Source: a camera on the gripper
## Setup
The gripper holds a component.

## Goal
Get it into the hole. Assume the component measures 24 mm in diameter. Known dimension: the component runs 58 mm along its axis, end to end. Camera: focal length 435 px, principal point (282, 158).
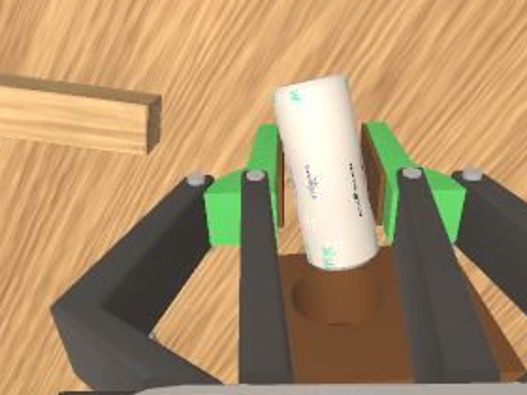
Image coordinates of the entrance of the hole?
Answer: (337, 293)

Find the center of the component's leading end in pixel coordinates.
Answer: (343, 255)

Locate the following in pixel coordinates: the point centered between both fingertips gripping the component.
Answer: (321, 145)

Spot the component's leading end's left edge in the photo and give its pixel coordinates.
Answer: (313, 260)

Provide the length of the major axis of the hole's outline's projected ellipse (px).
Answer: 93

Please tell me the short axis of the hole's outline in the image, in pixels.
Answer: 60

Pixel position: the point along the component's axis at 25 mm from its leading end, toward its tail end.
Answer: (329, 184)

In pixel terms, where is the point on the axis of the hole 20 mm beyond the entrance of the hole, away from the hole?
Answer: (332, 238)

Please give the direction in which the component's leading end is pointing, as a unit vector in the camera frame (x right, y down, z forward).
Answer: [0.21, 0.96, 0.18]

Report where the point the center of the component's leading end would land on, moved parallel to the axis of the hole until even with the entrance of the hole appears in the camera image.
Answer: (345, 275)

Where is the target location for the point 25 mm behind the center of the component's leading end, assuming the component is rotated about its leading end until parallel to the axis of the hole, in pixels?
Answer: (338, 187)

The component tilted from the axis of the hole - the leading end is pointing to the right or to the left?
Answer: right

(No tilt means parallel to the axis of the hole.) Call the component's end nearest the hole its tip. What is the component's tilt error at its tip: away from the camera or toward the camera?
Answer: The tip is off by 9° toward the camera.

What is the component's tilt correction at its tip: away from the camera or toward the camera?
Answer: The tip needs 9° away from the camera.

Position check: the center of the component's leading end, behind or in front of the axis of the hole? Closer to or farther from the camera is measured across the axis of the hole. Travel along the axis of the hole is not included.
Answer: behind

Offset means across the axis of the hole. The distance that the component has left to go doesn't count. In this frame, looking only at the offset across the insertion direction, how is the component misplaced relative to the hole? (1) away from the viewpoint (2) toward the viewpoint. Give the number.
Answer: 1
